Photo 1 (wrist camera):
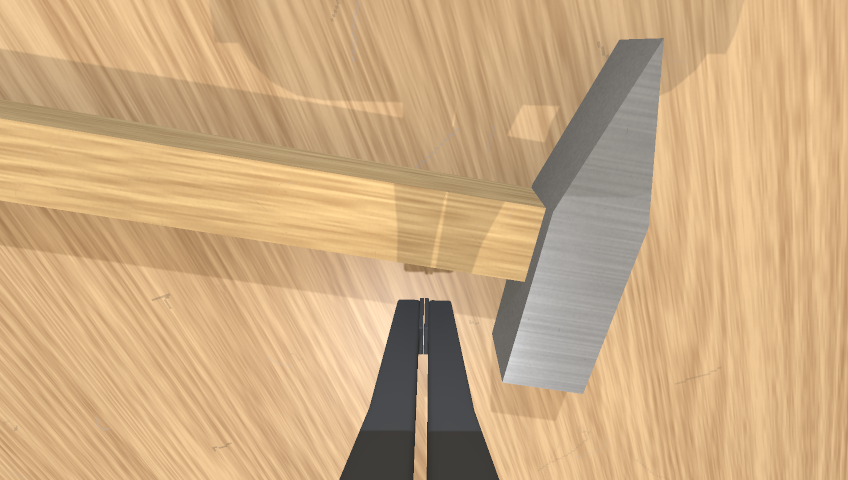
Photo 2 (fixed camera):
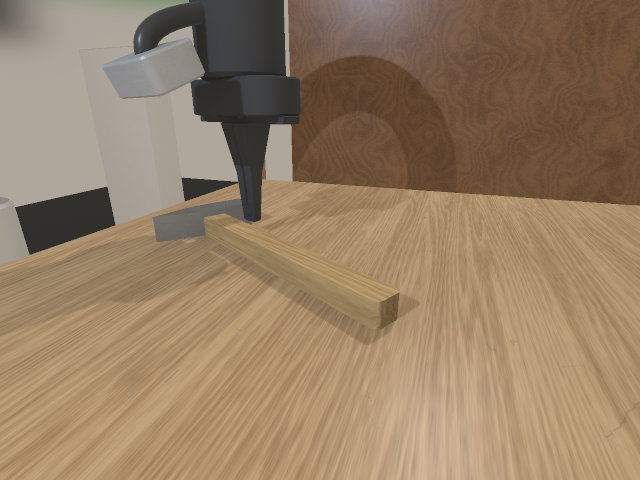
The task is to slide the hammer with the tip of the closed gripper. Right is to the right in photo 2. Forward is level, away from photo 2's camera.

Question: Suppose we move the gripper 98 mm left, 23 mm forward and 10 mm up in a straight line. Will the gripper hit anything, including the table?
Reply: Yes
